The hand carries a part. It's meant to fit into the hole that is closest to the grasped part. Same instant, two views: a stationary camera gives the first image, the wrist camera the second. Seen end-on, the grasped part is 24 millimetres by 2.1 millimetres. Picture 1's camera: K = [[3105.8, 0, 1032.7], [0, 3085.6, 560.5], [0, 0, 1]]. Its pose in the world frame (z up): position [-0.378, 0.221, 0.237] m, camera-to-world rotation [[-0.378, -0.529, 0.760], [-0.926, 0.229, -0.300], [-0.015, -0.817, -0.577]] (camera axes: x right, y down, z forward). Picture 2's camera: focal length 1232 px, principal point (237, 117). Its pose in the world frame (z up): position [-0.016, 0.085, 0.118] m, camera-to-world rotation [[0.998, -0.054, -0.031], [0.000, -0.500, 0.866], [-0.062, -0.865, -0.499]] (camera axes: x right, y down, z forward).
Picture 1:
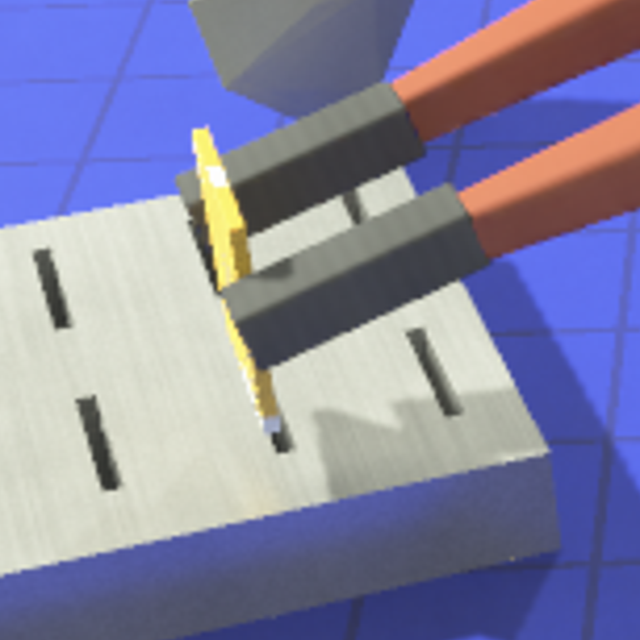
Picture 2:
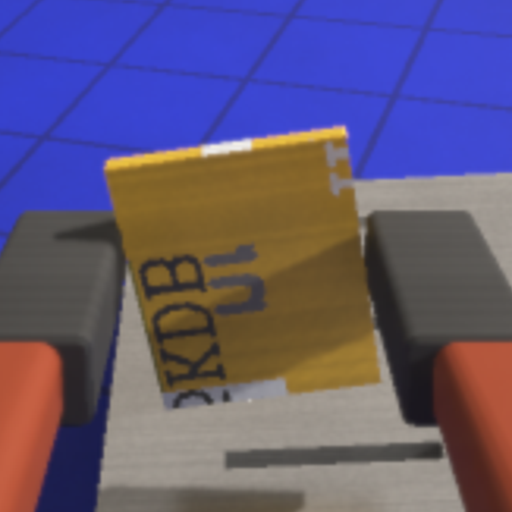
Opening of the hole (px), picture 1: (269, 406)
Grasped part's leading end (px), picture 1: (254, 381)
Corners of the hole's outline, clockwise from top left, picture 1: (242, 364), (262, 360), (297, 449), (276, 454)
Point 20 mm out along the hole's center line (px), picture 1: (245, 277)
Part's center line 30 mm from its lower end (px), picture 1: (220, 190)
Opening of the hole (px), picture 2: (333, 455)
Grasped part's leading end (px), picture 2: (272, 391)
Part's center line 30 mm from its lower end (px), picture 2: (227, 164)
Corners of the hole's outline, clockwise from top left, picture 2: (224, 451), (441, 441), (445, 459), (224, 469)
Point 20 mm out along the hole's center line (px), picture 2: (329, 315)
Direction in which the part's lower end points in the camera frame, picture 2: [0.16, 0.86, 0.49]
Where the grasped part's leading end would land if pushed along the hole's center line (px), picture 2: (276, 445)
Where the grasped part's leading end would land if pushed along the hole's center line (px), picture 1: (264, 433)
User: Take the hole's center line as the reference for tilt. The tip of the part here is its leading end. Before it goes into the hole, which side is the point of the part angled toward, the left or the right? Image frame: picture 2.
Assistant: It's angled toward the right.
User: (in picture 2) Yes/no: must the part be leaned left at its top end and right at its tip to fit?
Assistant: no
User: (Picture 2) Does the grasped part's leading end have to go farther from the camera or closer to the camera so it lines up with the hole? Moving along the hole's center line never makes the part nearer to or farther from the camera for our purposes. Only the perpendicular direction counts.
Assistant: Closer
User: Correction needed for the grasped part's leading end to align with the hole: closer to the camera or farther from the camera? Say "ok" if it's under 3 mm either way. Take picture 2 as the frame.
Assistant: ok
